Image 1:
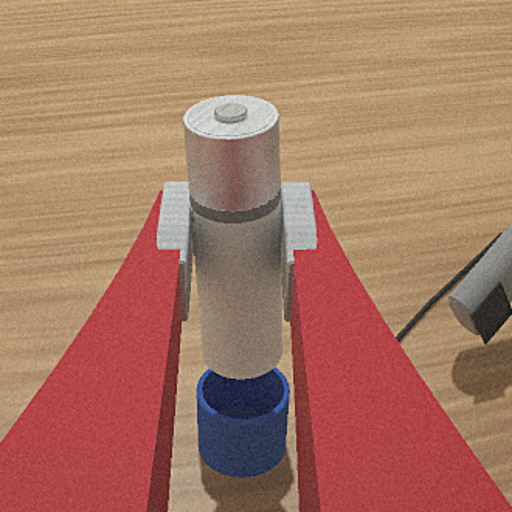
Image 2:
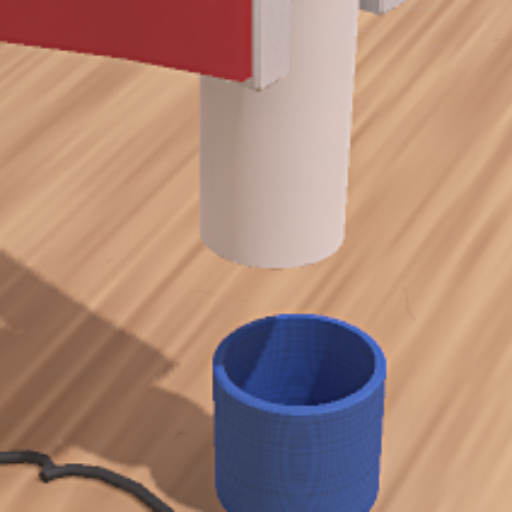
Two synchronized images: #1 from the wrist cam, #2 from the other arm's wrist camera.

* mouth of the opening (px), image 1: (243, 388)
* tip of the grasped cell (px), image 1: (242, 352)
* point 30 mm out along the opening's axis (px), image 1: (244, 308)
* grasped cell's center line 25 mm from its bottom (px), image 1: (239, 278)
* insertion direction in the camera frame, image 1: [0.02, 0.89, 0.46]
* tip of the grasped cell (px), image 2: (271, 234)
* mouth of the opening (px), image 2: (299, 360)
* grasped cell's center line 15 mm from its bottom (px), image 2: (274, 137)
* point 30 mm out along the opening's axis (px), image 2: (302, 182)
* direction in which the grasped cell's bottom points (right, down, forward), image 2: [-0.04, 0.76, 0.64]
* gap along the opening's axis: 19.6 mm
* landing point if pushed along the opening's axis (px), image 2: (271, 346)
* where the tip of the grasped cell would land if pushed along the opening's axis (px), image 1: (241, 402)
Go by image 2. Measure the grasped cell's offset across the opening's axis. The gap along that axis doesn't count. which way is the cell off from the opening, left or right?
left
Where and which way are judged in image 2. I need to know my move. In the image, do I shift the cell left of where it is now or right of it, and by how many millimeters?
Right of it, 4.3 mm
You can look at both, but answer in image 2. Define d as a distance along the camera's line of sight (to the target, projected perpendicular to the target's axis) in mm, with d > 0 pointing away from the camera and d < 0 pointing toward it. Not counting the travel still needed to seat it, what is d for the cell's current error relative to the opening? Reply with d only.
3.6
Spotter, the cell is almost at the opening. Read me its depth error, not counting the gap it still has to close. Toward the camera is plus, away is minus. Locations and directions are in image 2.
-3.6 mm
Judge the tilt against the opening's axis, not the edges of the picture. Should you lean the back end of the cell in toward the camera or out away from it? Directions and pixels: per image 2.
toward
